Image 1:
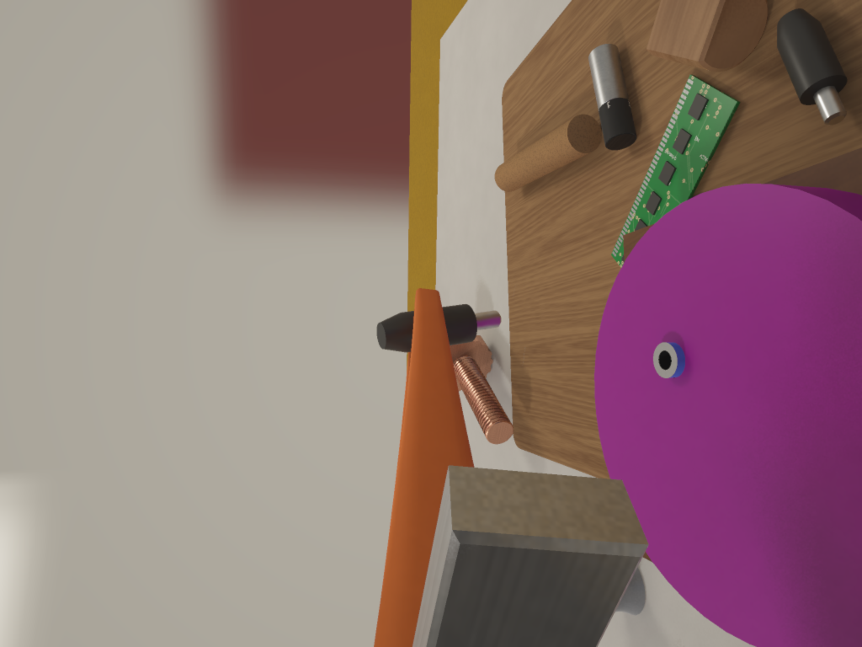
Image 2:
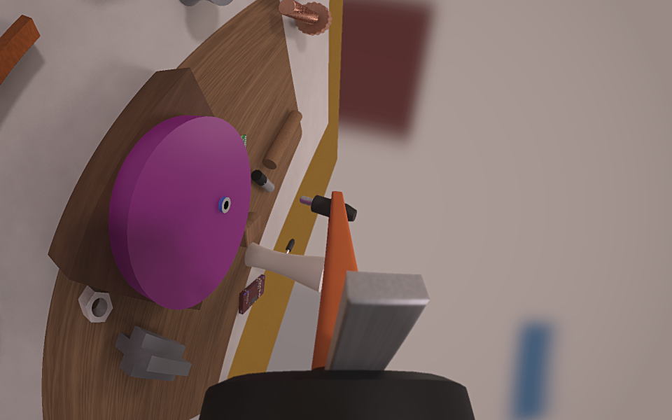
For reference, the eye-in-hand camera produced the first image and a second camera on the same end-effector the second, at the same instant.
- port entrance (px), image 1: (665, 360)
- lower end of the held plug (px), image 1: (498, 318)
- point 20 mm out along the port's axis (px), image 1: (605, 362)
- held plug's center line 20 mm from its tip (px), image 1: (441, 326)
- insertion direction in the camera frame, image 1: [0.97, -0.01, 0.26]
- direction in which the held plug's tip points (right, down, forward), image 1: [0.90, -0.13, 0.41]
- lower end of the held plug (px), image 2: (301, 199)
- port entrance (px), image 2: (226, 205)
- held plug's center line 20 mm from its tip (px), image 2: (327, 207)
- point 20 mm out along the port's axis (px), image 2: (252, 211)
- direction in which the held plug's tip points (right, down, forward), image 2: [-0.92, -0.28, 0.29]
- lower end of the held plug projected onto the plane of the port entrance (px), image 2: (245, 187)
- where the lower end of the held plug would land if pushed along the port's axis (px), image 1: (618, 317)
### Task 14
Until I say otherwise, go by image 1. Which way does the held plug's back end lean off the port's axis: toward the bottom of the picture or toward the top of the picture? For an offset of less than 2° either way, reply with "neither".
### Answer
down
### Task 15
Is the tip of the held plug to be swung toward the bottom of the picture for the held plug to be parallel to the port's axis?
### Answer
yes
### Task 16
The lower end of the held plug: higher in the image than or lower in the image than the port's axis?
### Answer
higher
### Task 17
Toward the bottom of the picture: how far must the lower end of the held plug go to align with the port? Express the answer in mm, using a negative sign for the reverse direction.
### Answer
13.8
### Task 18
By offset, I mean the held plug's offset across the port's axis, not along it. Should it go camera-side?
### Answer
Yes.
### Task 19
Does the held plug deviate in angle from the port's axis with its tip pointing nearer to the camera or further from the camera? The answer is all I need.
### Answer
further
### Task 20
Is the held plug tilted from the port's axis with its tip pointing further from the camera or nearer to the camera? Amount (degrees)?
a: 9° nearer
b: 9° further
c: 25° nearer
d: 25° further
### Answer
b
